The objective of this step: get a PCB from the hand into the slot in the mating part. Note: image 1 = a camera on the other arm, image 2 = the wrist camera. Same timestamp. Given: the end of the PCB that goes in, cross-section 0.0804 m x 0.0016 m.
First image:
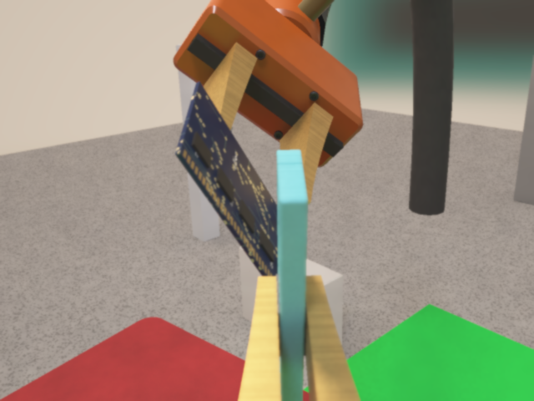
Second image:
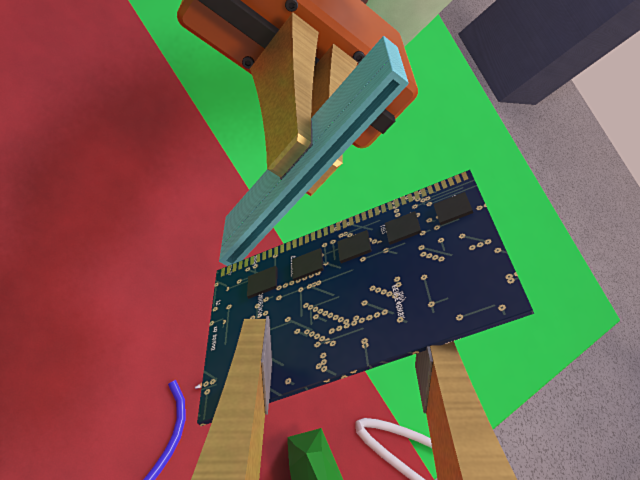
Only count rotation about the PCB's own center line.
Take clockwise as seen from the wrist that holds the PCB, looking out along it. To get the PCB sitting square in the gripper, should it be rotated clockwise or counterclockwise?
clockwise
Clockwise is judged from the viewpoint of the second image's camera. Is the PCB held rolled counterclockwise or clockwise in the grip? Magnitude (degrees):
counterclockwise, 25 deg
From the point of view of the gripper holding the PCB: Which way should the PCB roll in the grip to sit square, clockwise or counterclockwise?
clockwise
